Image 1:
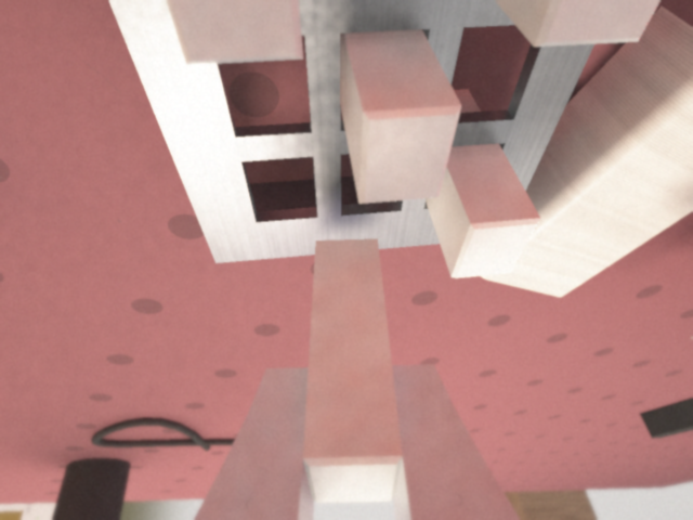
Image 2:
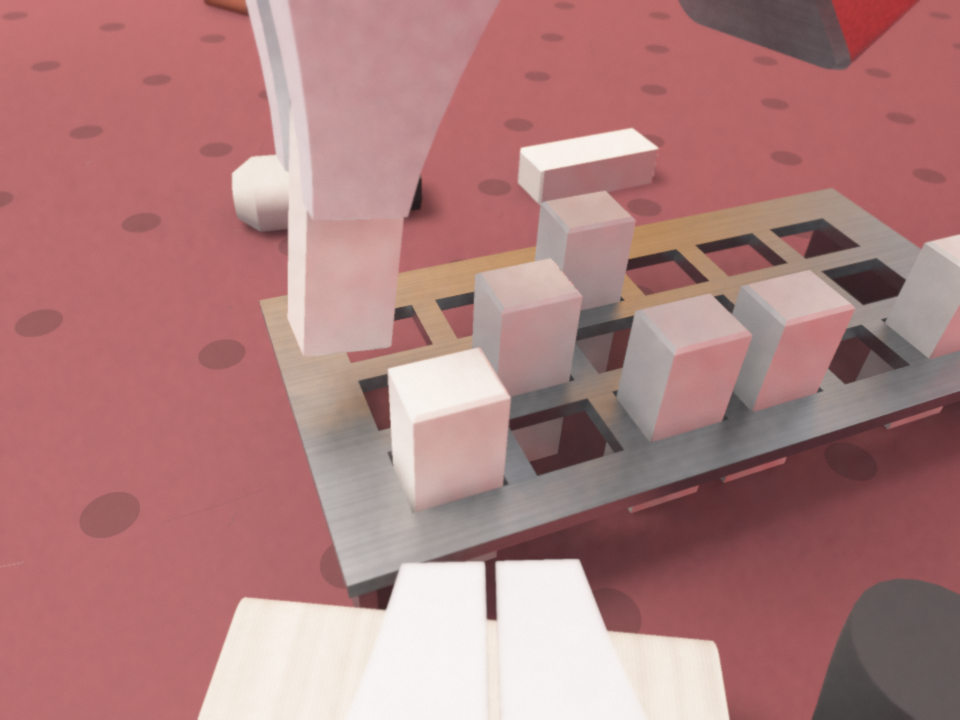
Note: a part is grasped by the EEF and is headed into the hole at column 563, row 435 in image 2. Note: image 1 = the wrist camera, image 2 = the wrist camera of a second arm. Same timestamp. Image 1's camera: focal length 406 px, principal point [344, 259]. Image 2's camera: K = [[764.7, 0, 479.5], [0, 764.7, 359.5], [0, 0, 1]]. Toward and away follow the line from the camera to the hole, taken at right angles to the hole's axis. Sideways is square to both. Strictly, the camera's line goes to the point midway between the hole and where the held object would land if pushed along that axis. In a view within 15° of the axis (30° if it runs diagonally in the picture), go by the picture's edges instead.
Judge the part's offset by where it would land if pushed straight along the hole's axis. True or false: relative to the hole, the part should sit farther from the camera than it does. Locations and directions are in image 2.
False
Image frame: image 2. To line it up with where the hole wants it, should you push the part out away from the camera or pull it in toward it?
Pull in
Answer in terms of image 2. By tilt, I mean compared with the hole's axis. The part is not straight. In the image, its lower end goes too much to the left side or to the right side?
left
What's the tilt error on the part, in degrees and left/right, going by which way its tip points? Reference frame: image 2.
6° left
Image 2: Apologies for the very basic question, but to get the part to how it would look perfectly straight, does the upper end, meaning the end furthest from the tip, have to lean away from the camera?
No
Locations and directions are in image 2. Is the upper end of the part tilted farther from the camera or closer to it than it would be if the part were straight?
farther
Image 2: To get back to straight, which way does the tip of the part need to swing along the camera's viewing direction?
Away from the camera
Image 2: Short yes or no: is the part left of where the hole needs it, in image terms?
Yes
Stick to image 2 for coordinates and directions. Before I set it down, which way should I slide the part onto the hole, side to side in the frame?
Right
